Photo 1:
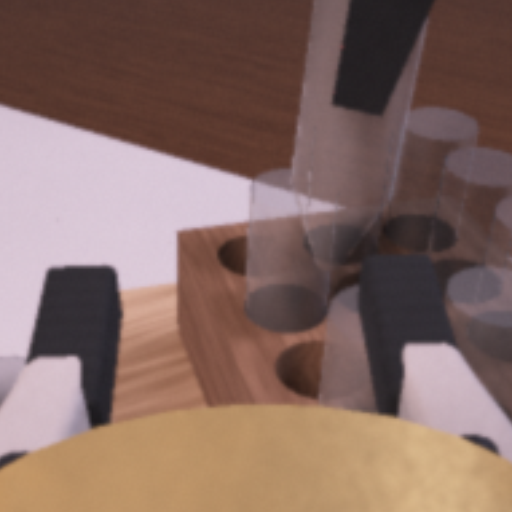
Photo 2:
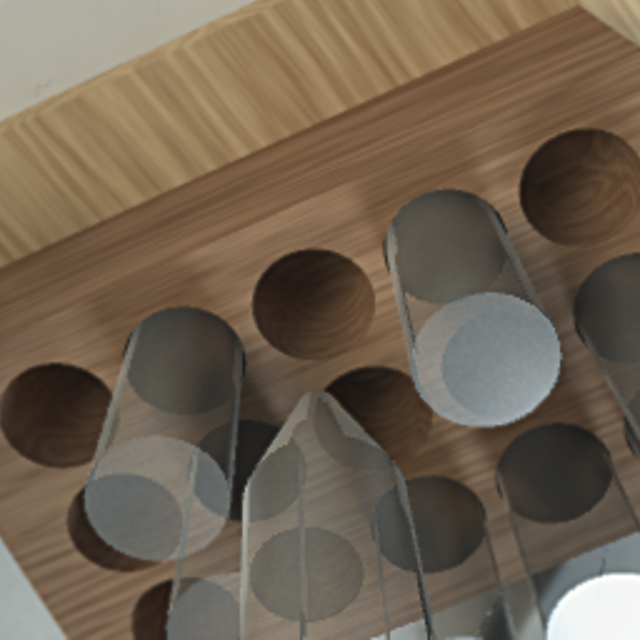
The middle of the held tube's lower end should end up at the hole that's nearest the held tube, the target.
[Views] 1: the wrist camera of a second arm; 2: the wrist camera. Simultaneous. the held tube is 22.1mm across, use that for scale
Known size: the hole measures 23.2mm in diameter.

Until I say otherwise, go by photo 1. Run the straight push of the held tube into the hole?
No. Tilt the held tube's rear end 3 degrees left, pivoting on its leading end. Move the held tube 1 mm right. Then push it straight in.
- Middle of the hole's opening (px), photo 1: [320, 369]
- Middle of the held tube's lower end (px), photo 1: [328, 264]
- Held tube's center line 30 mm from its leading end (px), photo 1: [348, 144]
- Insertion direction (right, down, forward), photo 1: [-0.04, 0.80, 0.60]
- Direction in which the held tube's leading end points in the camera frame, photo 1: [-0.09, 0.81, 0.58]
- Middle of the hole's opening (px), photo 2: [313, 305]
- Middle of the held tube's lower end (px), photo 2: [316, 405]
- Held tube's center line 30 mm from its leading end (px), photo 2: [330, 565]
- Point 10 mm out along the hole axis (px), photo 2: [314, 334]
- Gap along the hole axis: 32 mm
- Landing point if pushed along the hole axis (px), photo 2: [312, 301]
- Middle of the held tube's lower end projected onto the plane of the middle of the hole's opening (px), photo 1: [317, 369]
